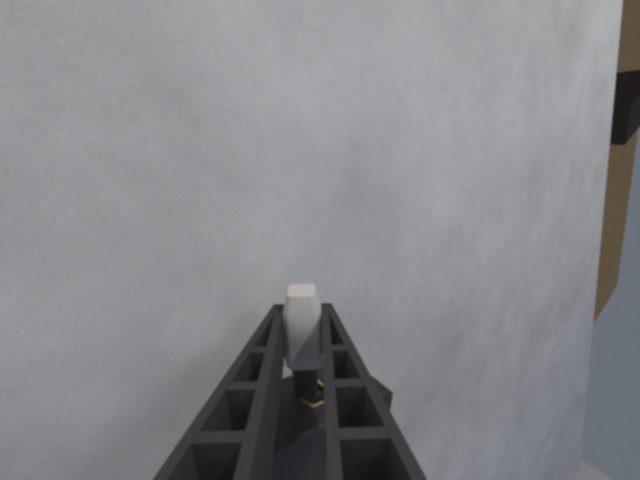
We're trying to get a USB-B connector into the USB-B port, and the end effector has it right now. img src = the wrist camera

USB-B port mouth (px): (313, 393)
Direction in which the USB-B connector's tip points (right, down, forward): [0.02, 0.95, 0.32]
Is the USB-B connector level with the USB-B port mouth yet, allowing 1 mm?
Yes
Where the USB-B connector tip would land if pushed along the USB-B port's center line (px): (305, 391)
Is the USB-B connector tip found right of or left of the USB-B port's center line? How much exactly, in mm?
3 mm left
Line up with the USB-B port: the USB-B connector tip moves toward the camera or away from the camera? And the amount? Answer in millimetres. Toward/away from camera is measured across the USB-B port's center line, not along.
0 mm
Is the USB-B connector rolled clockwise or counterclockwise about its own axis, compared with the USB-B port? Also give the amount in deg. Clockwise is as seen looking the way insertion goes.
35 degrees clockwise
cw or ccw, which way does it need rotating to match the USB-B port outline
ccw
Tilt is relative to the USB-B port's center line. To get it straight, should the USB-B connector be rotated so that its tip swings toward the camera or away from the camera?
Toward the camera
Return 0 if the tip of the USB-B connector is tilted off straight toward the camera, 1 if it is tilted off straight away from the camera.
1
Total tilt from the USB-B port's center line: 8 degrees
